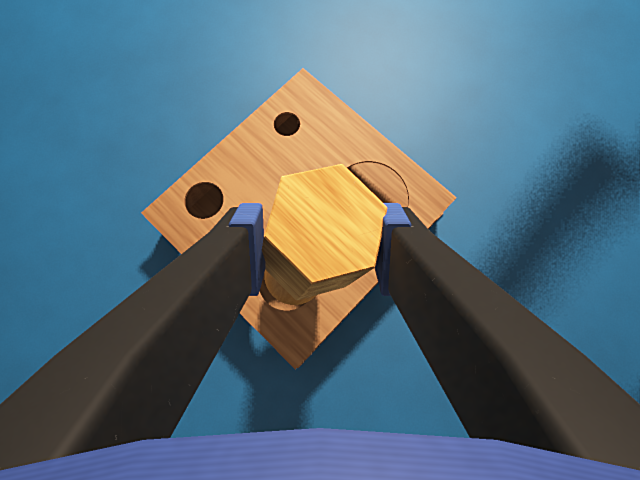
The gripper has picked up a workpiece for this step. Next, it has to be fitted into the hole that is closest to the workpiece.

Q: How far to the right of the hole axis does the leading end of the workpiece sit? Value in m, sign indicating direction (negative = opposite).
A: 0.0048

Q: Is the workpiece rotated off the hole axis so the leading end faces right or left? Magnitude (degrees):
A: Left, 9°
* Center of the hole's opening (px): (287,280)
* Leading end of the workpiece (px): (294,275)
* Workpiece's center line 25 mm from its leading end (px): (300,265)
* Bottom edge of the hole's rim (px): (286,310)
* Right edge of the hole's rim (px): (316,280)
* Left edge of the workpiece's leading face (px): (264,274)
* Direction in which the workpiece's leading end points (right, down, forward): [-0.16, 0.24, 0.96]
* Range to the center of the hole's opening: 23.8 cm
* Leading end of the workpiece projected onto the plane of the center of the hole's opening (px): (296,280)
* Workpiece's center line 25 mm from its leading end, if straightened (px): (291,264)
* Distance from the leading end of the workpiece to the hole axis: 0.0048 m
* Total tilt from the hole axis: 9°
